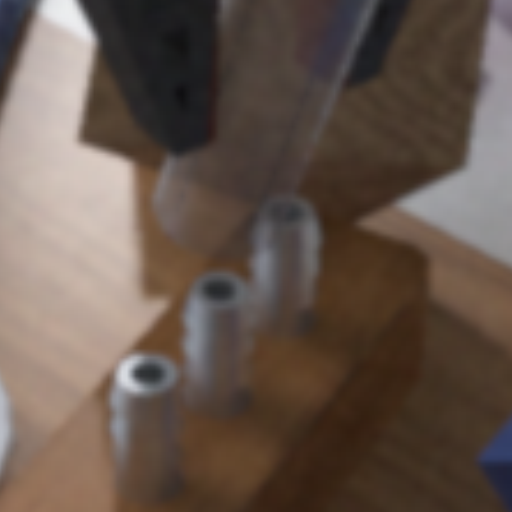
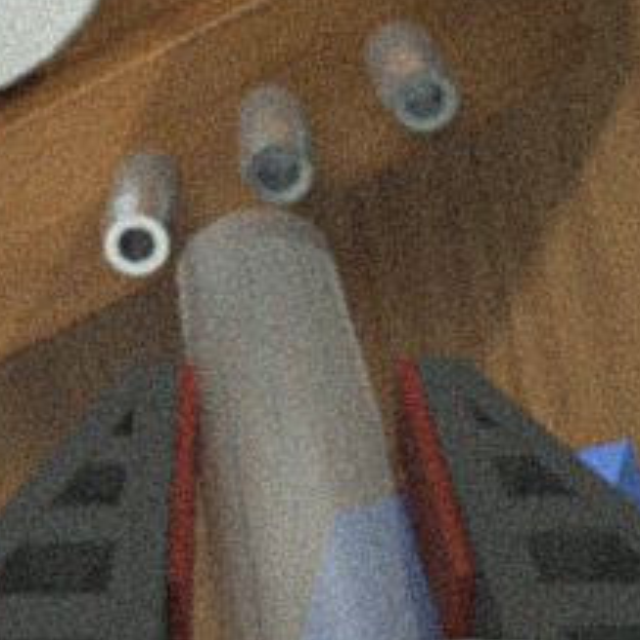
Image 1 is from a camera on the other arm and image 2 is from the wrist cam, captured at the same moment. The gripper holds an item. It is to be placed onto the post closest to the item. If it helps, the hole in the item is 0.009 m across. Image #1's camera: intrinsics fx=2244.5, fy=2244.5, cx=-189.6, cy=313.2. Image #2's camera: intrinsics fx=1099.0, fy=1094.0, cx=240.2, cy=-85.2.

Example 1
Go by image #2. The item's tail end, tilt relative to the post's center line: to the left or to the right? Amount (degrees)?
right, 5°
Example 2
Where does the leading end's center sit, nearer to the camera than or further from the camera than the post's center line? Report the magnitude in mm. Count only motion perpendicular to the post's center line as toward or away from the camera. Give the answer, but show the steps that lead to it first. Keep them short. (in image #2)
Image #2: leading end at [254, 268], post at [279, 173]
Image #1: leading end at [215, 215], post at [219, 290]
Let g be the gap along the axis, d the offset away from image #2's camera, and s the offset to the right in image #2
s ≈ -3.4 mm
In image #2 it looks 8.3 mm out along the axis: 0.38 g + 0.92 d + 0.03 s = 8.3
In image #1 it looks 8.6 mm out along the axis: 0.77 g - 0.49 d + 0.42 s = 8.6
Solving: g = 14.9 mm, d = 3.0 mm
Final answer: further, 3.0 mm
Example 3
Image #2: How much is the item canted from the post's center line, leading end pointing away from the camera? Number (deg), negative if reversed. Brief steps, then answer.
Leading end at [254, 268]
30 mm back along its center line: [315, 567]
If it were straight, that would be at [267, 480]
The difference has a component of 104.1 px further from the camera
At about 13.24 px/mm, that's 104.1 / 13.24 = 7.9 mm
Its tail end leans asin(7.9 / 30) = 15° that way, so its leading end points nearer to the camera
Final answer: -15
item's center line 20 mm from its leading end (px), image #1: [263, 91]
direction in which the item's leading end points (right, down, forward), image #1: [-0.12, 0.63, 0.77]
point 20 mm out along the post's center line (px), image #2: [291, 260]
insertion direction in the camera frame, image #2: [-0.02, -0.15, 0.99]
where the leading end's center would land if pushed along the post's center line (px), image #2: [250, 202]
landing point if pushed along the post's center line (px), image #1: [213, 314]
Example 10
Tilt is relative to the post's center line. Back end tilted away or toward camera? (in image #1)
toward
